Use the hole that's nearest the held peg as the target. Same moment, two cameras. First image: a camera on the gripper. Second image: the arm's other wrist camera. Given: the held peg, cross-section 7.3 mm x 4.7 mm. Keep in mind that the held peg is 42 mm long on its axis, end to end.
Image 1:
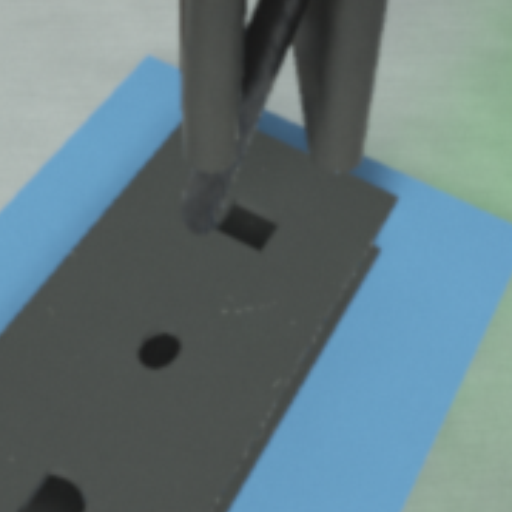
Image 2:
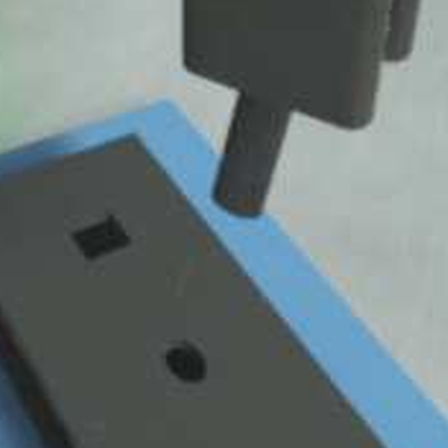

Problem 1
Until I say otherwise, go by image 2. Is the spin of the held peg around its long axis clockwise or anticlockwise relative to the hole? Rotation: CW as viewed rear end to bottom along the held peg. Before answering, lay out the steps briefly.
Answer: Across its bottom, its midline runs from [212, 193] to [260, 217]
Matched to the hole, that would run from [221, 188] to [251, 223]
So it's rolled about 31° anticlockwise
Answer: Anticlockwise
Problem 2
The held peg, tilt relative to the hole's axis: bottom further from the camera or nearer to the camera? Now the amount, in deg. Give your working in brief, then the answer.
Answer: If it were straight, the held peg would be seen about 45° from end-on
It's seen about 50° from end-on
Its rear end leans 50 - 45 = 5° further from the camera, so its bottom points nearer to the camera
Answer: Nearer, 5 deg
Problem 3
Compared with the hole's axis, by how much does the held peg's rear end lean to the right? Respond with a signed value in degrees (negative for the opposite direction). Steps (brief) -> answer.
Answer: Bottom at [236, 205]
10 mm back along its center line: [252, 146]
If it were straight, that would be at [244, 149]
The difference has a component of 7.8 px to the right
At about 7.95 px/mm, that's 7.8 / 7.95 = 1.0 mm
Its rear end leans asin(1.0 / 10) = 6° that way, so its bottom points to the left
Answer: 6
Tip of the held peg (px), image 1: [198, 212]
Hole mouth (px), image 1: [160, 346]
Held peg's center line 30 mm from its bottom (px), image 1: [265, 43]
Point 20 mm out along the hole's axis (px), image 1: [175, 259]
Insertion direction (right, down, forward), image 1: [-0.09, 0.74, 0.67]
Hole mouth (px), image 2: [185, 360]
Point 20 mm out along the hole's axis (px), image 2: [196, 271]
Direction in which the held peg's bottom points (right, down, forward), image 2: [-0.19, 0.84, 0.51]
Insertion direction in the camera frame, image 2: [-0.08, 0.81, 0.59]
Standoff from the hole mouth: 34.0 mm
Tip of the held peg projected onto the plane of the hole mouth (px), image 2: [211, 366]
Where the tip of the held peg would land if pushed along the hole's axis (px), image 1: [169, 369]
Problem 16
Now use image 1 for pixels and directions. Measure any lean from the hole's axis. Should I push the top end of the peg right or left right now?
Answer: Left
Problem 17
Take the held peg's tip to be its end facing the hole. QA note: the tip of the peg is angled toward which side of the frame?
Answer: Left
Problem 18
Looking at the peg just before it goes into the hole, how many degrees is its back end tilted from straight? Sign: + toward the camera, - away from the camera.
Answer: +2°
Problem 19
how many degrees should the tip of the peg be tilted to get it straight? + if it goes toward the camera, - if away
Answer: +2°
